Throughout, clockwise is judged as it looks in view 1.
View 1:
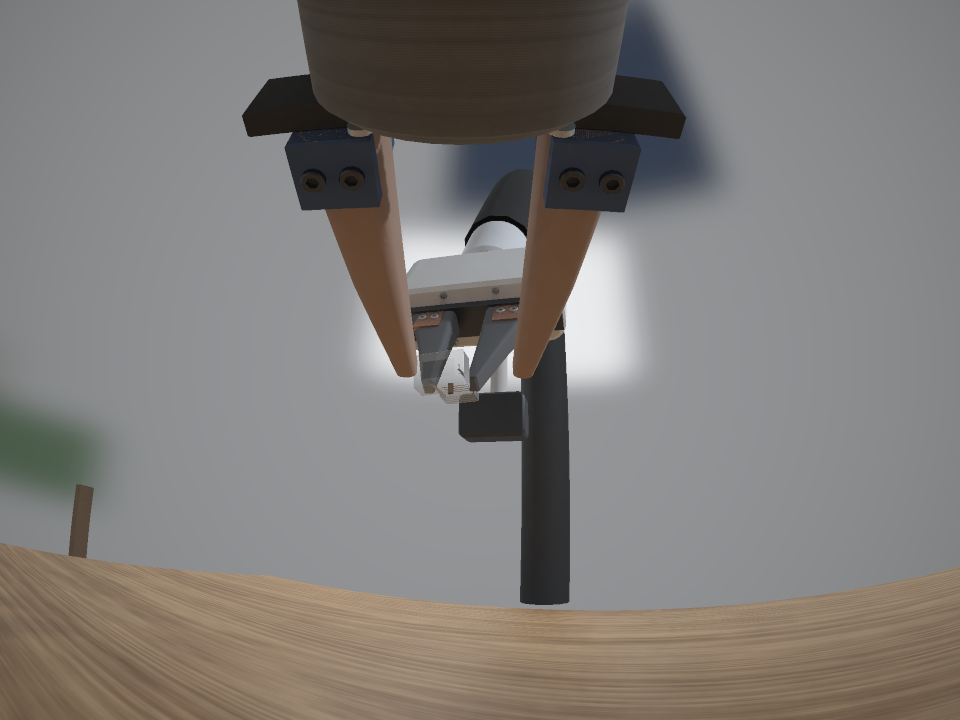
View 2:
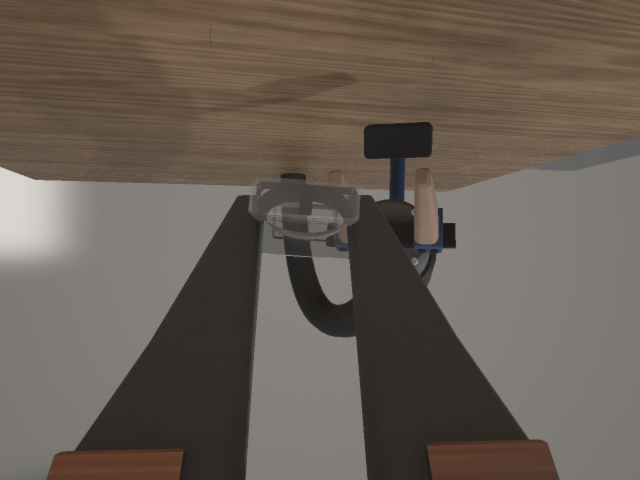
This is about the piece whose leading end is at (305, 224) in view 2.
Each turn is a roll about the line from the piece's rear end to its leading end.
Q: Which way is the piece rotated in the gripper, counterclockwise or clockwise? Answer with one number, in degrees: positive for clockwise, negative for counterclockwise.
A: -4
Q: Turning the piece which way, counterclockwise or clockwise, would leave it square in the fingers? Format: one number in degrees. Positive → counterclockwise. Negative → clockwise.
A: -4
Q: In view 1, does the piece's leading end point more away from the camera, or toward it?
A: Toward
